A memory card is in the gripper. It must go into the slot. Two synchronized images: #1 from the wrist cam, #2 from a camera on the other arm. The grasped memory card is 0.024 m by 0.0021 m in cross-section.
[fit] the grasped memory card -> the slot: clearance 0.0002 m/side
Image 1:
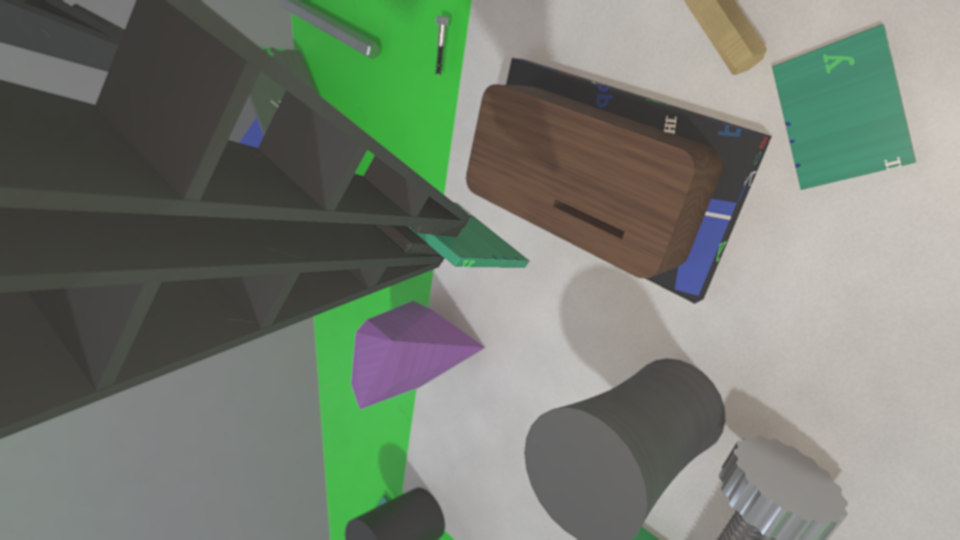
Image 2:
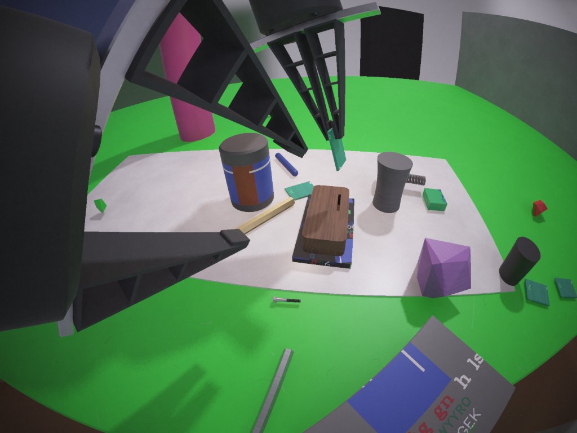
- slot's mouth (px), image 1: (587, 218)

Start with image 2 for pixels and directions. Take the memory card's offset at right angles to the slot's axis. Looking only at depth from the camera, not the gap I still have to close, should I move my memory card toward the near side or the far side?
Toward the far side.

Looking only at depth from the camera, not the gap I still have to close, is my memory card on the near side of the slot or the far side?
It's on the near side.

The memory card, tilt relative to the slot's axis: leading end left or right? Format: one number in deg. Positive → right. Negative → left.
15.5

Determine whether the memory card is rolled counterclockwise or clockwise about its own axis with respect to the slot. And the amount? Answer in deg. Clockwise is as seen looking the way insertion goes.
clockwise, 12.0°
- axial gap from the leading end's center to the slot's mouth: 39.3 mm

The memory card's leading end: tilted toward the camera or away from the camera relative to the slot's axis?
toward

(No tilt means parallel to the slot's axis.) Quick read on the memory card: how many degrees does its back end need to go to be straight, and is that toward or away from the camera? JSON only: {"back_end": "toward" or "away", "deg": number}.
{"back_end": "toward", "deg": 9.8}

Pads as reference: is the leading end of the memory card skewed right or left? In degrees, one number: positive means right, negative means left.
0.0
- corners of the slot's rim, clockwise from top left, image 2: (338, 194), (340, 194), (339, 210), (336, 210)
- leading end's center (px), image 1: (490, 234)
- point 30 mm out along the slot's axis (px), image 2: (341, 174)
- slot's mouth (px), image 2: (338, 202)
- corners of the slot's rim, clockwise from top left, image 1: (554, 198), (624, 231), (622, 239), (552, 206)
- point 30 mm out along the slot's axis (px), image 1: (520, 232)
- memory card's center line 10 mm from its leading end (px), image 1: (470, 232)
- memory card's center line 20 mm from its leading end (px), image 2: (336, 142)
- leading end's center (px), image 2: (341, 165)
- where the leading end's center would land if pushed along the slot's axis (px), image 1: (582, 216)
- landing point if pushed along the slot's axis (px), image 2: (338, 203)

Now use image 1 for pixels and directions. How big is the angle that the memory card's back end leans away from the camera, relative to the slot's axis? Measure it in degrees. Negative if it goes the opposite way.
-16.4

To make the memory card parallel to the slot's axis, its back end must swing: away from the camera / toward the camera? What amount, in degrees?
away, 16.4°
